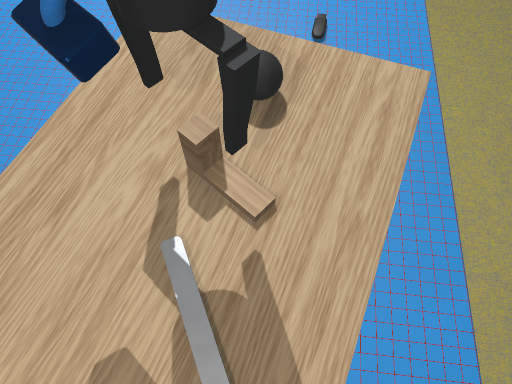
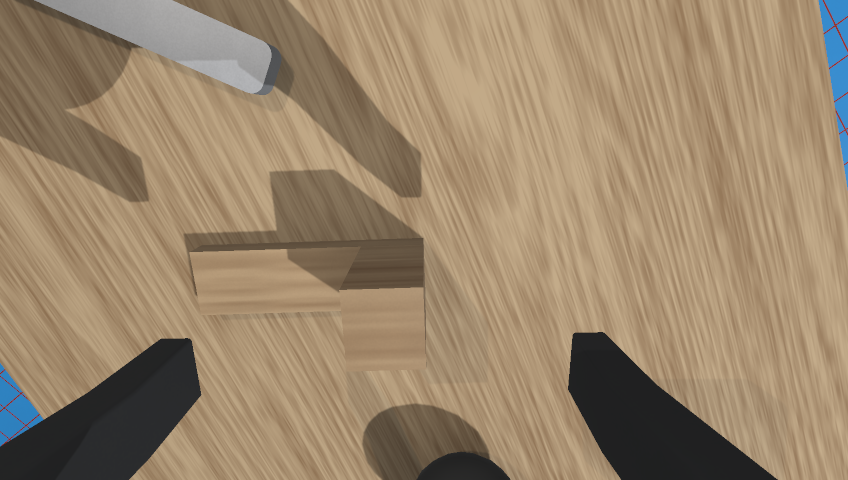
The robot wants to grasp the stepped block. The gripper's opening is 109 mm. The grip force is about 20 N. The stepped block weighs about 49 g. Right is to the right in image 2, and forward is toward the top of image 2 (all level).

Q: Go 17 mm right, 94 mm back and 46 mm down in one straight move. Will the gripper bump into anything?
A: No.
